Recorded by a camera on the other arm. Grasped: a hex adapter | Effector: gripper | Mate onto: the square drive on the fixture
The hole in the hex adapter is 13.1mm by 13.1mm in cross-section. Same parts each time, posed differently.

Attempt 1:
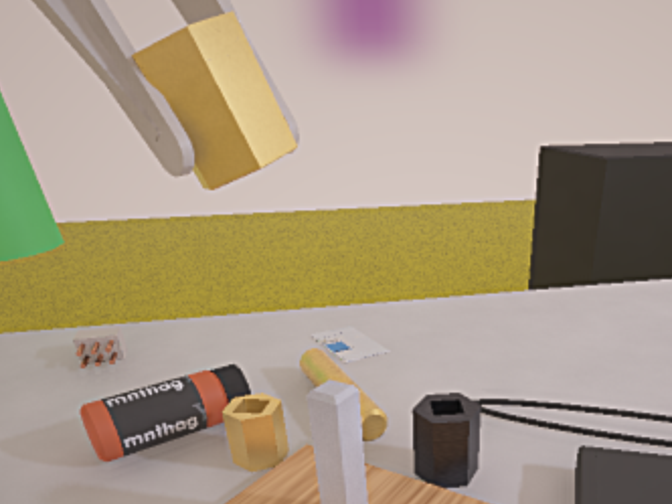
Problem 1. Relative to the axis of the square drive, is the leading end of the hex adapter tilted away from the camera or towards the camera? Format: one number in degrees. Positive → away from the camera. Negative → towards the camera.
0
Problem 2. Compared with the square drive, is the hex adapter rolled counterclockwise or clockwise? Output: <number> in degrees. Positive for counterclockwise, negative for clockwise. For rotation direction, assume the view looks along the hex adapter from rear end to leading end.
-3
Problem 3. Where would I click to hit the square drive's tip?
x=332, y=387
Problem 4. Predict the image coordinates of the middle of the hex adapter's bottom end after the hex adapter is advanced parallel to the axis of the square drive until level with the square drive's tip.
x=289, y=420

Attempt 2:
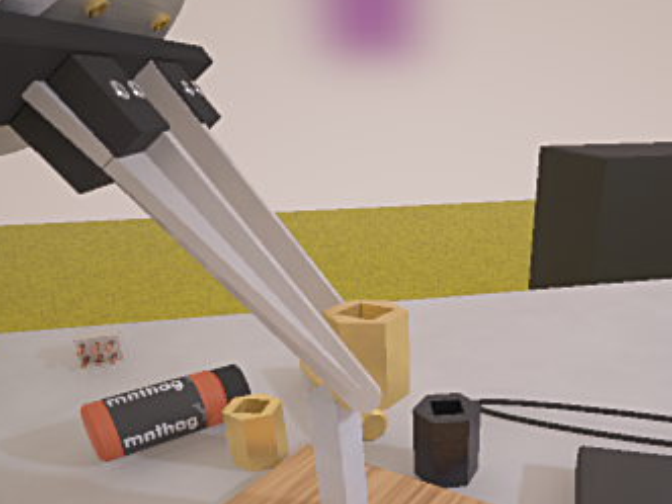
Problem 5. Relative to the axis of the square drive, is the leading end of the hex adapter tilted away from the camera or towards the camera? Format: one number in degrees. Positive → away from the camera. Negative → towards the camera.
-2
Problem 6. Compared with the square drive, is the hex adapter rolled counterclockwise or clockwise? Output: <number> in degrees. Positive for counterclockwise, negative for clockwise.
0
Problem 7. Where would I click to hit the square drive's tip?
x=332, y=387
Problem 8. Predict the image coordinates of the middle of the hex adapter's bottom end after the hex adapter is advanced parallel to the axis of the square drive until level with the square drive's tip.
x=369, y=396

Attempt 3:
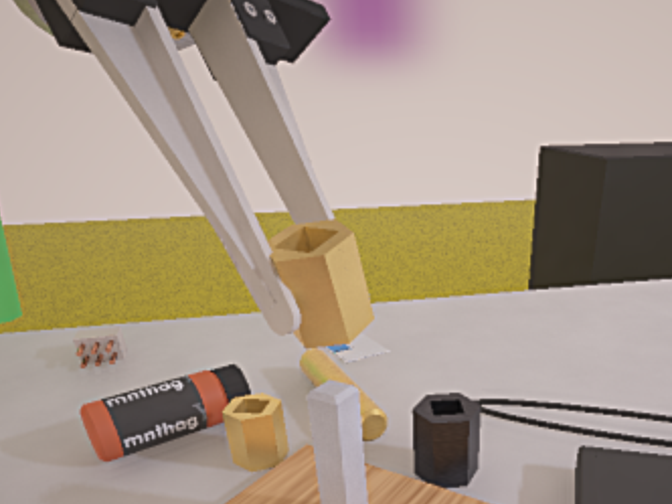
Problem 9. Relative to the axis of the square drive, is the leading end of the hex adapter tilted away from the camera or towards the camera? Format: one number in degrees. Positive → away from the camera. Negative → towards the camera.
11
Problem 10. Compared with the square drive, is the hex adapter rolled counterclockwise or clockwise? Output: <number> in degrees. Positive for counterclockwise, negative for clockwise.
-2
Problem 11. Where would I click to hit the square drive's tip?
x=332, y=387
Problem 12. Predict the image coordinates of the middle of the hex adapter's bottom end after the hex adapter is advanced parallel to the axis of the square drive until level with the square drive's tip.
x=339, y=395

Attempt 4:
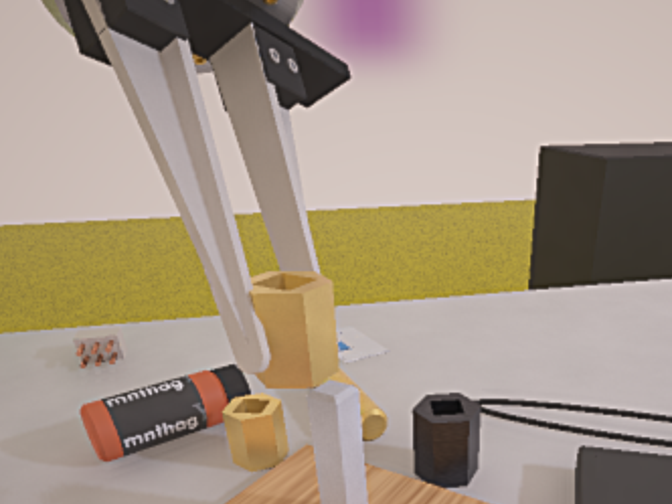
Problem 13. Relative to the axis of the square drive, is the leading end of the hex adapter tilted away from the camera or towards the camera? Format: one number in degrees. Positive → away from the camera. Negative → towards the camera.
0
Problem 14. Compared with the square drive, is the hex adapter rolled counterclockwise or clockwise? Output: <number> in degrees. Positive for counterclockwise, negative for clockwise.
2
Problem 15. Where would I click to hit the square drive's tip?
x=332, y=387
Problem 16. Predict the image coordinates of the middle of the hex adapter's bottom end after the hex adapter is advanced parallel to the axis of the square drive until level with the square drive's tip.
x=301, y=407

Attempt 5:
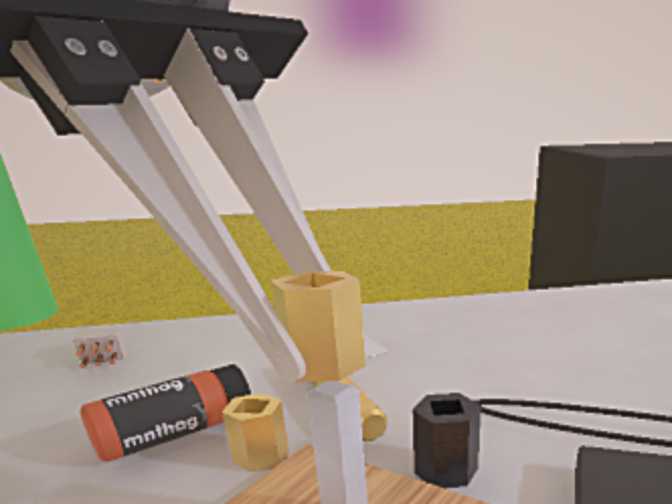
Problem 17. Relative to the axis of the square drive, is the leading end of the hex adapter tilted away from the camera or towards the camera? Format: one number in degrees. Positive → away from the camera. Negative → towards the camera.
-3
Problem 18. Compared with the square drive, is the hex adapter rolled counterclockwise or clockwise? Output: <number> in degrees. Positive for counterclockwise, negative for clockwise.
-2
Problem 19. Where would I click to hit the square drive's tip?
x=332, y=387
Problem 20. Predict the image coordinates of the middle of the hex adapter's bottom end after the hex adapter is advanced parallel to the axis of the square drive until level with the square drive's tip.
x=327, y=395

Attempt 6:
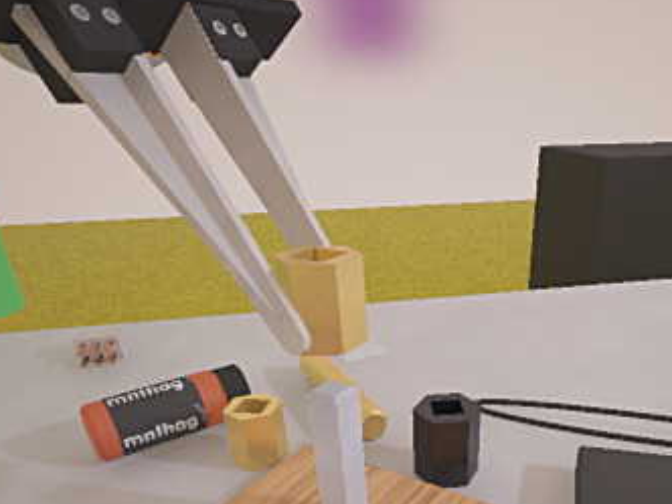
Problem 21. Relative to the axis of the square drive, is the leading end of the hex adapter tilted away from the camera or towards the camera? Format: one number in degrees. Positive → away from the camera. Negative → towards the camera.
0
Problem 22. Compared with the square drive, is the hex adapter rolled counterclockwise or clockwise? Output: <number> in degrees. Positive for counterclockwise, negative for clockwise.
0
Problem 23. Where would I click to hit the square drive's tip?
x=332, y=387
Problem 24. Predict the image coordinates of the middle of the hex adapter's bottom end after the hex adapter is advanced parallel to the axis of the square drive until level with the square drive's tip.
x=332, y=387

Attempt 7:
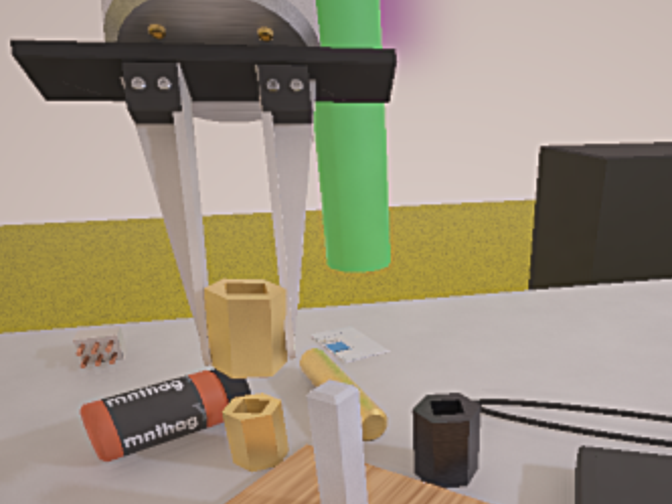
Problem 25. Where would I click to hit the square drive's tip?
x=332, y=387
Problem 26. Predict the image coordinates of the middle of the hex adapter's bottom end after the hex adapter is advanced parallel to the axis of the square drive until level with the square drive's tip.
x=250, y=368

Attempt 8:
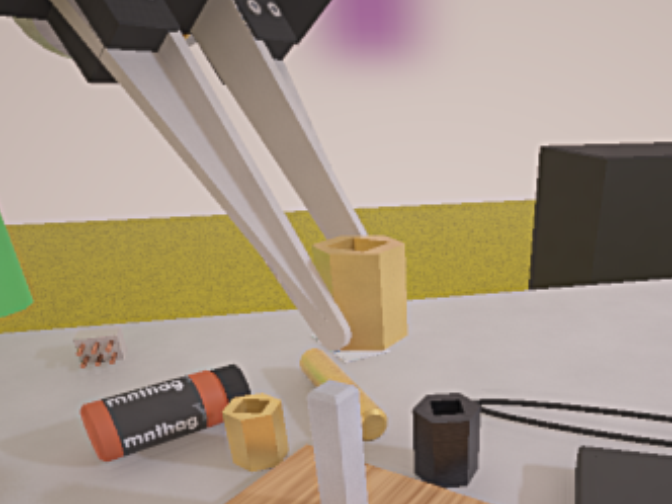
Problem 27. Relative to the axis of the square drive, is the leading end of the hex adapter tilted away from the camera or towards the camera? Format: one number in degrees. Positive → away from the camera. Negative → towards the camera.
0
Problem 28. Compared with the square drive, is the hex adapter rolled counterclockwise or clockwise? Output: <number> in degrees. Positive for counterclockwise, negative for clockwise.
0
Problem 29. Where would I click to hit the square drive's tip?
x=332, y=387
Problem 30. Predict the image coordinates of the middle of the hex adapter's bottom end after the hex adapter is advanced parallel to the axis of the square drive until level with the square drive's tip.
x=369, y=396
